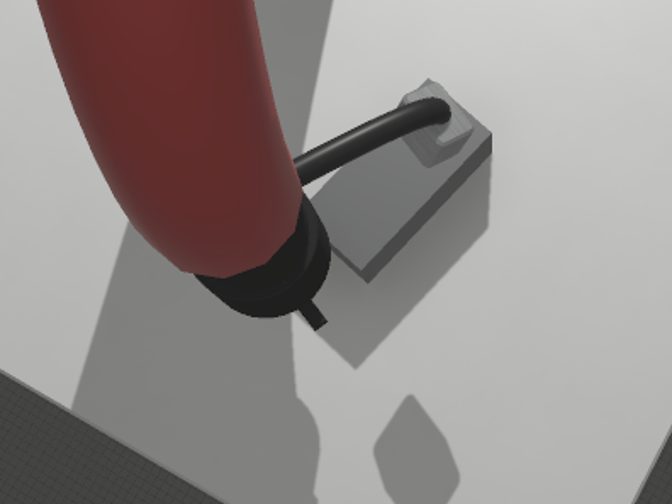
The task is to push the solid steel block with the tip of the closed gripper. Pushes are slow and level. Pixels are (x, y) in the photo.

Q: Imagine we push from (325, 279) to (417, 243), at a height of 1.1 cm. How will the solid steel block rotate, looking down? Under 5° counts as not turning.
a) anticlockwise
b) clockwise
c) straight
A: a
